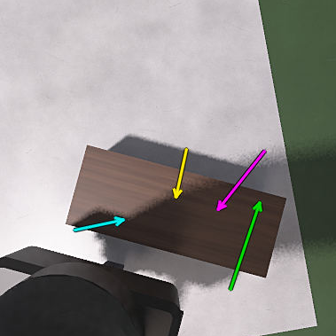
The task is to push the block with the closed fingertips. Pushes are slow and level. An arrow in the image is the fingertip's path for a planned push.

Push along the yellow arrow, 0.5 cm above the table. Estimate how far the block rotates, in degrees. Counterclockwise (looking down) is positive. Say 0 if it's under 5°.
0
